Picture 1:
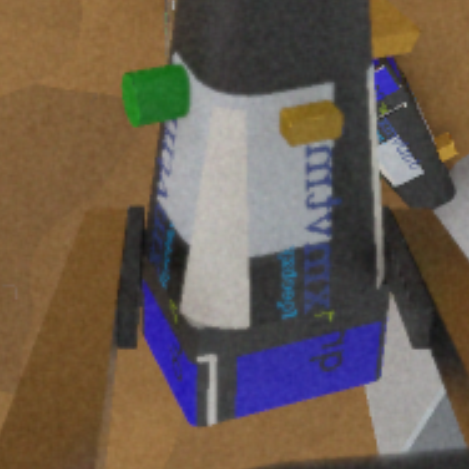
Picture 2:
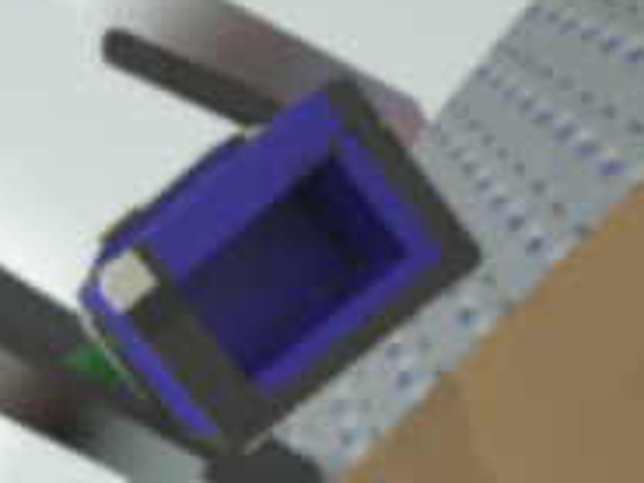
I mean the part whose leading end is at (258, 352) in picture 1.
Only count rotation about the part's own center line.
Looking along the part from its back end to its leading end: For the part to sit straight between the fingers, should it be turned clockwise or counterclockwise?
clockwise
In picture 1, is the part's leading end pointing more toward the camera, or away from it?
away
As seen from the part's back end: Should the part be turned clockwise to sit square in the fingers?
yes
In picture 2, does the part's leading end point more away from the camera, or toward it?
toward
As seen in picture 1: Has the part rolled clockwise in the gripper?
no
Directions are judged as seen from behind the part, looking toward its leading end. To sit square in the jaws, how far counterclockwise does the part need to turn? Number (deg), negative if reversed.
-20
